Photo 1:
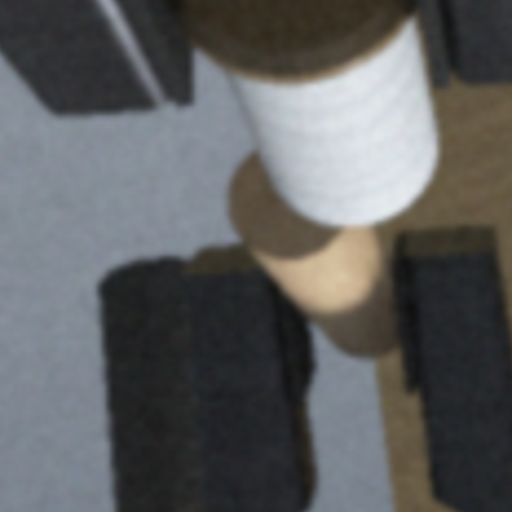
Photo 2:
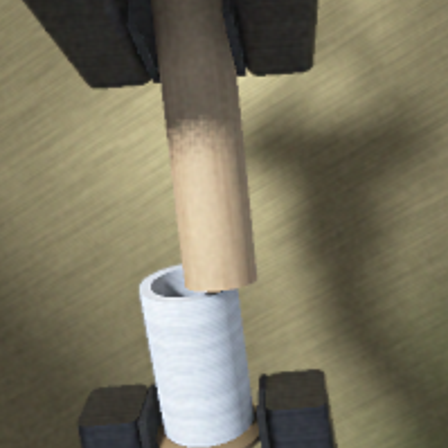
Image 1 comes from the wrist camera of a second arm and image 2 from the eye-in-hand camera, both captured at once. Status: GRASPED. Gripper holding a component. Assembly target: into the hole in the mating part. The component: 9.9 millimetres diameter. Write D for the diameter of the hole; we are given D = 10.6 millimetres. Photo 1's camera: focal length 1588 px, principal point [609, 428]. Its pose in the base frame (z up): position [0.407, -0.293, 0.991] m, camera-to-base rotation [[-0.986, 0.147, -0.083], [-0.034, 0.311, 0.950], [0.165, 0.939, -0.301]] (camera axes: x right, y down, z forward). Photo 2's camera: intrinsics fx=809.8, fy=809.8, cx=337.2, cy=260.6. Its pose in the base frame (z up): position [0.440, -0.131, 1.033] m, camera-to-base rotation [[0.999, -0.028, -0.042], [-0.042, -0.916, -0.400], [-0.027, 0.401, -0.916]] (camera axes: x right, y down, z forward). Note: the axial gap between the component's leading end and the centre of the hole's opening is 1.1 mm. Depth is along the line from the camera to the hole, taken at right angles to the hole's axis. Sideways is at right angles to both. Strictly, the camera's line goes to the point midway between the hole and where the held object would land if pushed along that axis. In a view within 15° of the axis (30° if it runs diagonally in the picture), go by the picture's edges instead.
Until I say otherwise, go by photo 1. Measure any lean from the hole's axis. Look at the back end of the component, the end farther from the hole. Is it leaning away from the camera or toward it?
Away
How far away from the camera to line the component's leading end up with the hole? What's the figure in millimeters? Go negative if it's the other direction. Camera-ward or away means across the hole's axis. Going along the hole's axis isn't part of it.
2.1
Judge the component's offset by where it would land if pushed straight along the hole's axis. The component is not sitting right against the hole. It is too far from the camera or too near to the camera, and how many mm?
Too near to the camera, by 2.1 mm.
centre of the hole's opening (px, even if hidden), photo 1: [351, 146]
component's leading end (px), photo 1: [289, 199]
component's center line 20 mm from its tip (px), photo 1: [327, 255]
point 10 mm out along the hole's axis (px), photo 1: [368, 201]
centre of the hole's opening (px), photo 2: [188, 281]
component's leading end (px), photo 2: [221, 282]
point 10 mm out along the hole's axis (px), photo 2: [177, 215]
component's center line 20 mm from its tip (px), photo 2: [205, 136]
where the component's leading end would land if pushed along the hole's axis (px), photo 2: [222, 289]
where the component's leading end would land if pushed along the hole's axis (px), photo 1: [287, 193]
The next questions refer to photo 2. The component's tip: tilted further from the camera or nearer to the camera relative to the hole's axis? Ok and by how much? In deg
10.4° nearer
